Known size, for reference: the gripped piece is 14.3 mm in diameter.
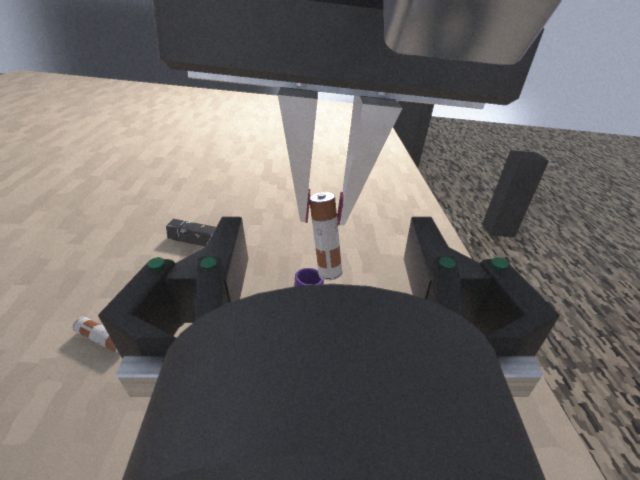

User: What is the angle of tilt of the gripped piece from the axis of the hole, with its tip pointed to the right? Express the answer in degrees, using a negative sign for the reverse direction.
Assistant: 12

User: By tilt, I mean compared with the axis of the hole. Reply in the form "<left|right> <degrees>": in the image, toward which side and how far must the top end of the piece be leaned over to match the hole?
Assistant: right 12

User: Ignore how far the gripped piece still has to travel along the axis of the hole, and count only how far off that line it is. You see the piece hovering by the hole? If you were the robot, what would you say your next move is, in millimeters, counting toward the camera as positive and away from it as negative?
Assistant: -10.2 mm

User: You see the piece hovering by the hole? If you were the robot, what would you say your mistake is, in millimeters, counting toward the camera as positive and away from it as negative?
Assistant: +10.2 mm

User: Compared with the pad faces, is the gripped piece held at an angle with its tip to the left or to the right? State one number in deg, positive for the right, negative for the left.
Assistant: 12

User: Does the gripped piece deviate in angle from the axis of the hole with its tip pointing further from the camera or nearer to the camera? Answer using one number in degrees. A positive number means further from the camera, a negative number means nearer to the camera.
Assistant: -5

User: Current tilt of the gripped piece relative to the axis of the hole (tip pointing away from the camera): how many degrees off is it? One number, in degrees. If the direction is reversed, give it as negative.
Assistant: -5

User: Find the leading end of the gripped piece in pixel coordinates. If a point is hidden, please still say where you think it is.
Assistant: (330, 274)

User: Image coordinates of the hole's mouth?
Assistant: (309, 276)

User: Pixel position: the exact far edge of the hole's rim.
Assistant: (310, 269)

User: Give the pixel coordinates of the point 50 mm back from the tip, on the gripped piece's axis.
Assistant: (321, 196)

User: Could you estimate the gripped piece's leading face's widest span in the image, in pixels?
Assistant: 24 px

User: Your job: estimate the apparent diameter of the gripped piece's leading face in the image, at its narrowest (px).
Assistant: 13 px

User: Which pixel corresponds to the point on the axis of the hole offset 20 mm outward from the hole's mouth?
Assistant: (312, 250)

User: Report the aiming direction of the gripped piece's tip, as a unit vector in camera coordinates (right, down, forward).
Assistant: [0.11, 0.88, 0.46]

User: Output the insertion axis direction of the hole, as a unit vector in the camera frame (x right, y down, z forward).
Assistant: [-0.10, 0.83, 0.54]

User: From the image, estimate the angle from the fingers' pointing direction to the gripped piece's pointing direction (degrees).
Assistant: 13°

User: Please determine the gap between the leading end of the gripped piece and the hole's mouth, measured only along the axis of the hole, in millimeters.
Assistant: 11.8 mm

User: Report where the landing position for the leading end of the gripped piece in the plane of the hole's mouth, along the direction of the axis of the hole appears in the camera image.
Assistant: (328, 289)

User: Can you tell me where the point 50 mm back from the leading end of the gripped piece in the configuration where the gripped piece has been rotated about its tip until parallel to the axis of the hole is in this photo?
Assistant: (341, 200)
